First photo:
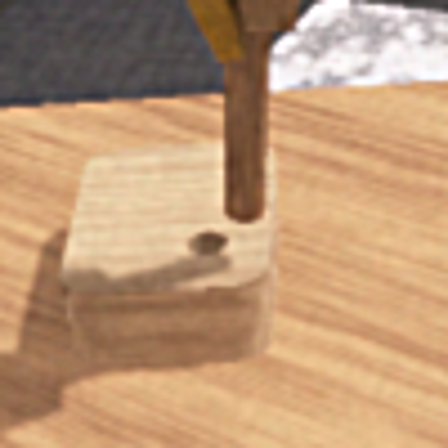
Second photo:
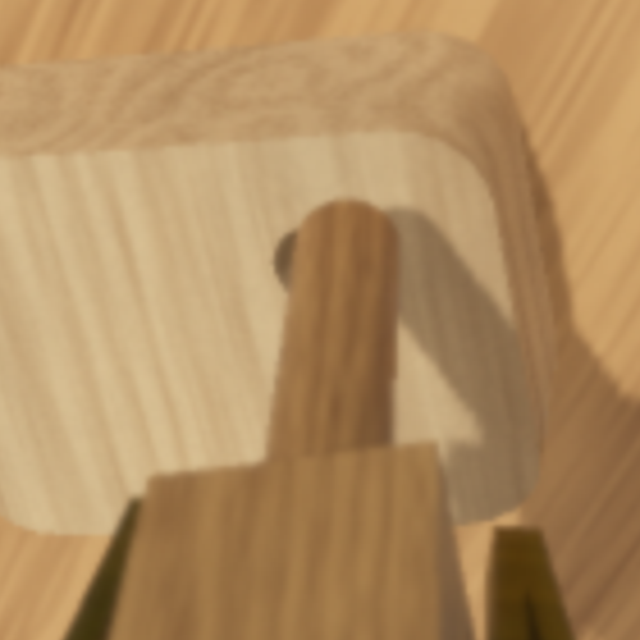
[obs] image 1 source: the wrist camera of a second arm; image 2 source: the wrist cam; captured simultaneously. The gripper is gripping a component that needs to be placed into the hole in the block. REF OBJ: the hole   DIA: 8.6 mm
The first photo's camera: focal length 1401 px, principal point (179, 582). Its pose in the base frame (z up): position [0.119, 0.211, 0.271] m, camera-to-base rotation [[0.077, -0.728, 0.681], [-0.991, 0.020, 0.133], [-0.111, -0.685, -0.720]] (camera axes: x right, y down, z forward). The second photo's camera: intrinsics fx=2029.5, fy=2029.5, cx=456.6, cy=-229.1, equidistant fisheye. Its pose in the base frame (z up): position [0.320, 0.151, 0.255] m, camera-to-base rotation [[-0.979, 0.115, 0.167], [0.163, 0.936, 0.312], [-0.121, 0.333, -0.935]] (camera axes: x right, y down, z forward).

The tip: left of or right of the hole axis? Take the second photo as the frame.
Right
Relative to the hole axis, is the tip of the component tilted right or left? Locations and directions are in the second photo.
Left
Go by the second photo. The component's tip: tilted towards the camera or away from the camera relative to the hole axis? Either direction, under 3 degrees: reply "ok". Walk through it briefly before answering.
If it were straight, the component would be seen about 34° from end-on
It's seen about 26° from end-on
Its rear end leans 34 - 26 = 8° towards the camera, so its tip points away from the camera
Answer: Away
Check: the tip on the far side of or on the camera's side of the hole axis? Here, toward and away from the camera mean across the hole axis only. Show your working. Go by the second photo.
The second photo: tip at (348, 246), hole at (321, 267)
The first photo: tip at (244, 209), hole at (207, 243)
Let g be the gap along the axis, d the offset away from the second photo's camera, and s the offset to the right in the second photo
s ≈ 1.5 mm
In the second photo it looks -2.2 mm out along the axis: 0.58 g + 0.82 d - 0.01 s = -2.2
In the first photo it looks 5.5 mm out along the axis: 0.84 g + 0.29 d - 0.45 s = 5.5
Solving: g = 10.9 mm, d = -10.4 mm
Answer: Camera's side
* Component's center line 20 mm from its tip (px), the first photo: (246, 123)
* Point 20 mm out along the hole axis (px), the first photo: (197, 154)
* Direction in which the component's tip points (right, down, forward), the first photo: [0.02, 0.57, 0.82]
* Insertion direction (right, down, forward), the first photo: [0.11, 0.68, 0.72]
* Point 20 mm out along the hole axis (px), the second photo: (276, 406)
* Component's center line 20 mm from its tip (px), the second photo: (336, 370)
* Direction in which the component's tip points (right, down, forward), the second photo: [-0.01, -0.22, 0.98]
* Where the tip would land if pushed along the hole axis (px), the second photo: (370, 175)
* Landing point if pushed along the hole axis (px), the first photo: (248, 257)
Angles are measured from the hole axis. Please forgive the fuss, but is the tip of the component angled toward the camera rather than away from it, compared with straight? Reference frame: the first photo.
No
